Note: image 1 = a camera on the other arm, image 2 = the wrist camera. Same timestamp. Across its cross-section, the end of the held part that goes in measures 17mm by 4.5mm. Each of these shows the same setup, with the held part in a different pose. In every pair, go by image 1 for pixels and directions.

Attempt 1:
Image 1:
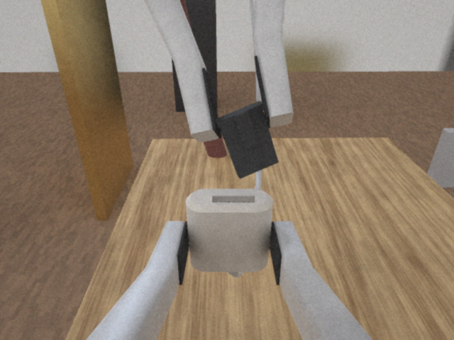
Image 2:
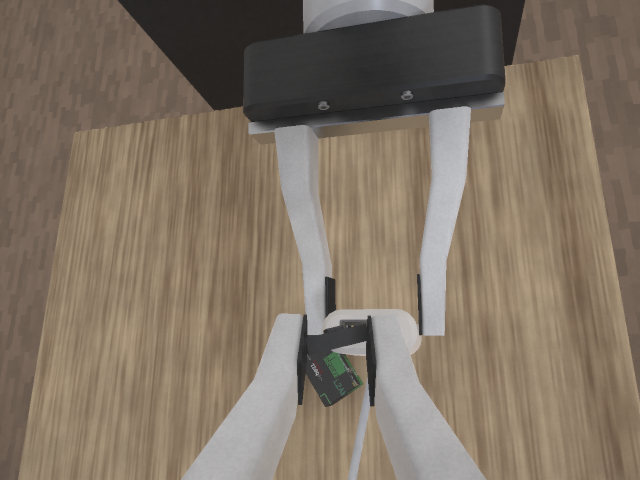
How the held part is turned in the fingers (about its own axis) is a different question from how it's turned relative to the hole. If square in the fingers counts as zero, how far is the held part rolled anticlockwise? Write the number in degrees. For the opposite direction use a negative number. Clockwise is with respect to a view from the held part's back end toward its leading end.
+14

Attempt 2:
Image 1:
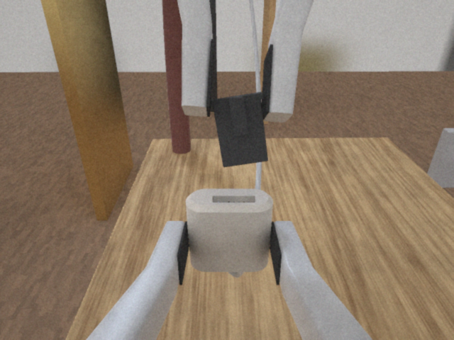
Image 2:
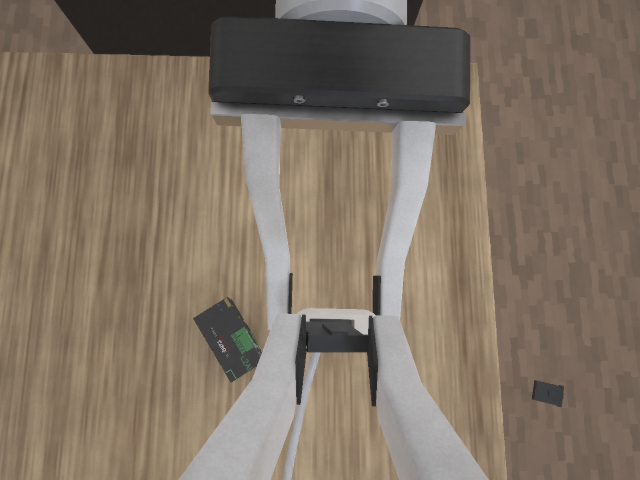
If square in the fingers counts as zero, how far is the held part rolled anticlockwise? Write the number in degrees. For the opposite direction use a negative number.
-2
